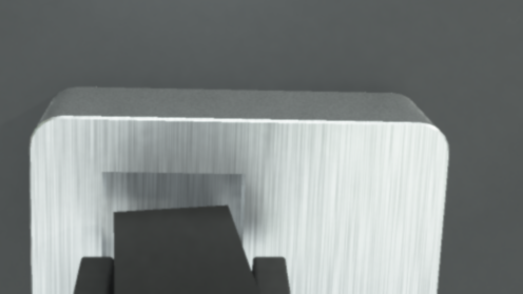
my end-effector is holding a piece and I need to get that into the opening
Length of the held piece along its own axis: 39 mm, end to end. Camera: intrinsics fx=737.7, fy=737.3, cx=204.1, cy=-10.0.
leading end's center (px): [171, 261]
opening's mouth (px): [172, 239]
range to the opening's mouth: 18.2 cm
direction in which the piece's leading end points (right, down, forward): [-0.13, -0.16, 0.98]
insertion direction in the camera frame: [-0.02, -0.17, 0.99]

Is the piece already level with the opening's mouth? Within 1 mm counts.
no
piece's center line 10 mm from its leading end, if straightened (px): [170, 286]
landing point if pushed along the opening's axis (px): [172, 251]

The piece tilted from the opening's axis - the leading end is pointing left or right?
left

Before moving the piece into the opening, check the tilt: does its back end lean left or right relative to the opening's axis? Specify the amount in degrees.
6 degrees right

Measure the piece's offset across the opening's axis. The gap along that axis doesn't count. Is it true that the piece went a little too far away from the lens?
Yes

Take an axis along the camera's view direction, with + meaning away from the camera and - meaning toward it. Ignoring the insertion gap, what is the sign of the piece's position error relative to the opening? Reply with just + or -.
+

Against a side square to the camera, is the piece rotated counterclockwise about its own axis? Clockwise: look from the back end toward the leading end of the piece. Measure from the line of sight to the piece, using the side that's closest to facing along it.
no

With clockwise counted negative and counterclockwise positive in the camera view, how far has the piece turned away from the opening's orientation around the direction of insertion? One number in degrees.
+2°

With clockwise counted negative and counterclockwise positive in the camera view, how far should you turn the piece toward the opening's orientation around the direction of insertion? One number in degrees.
-2°
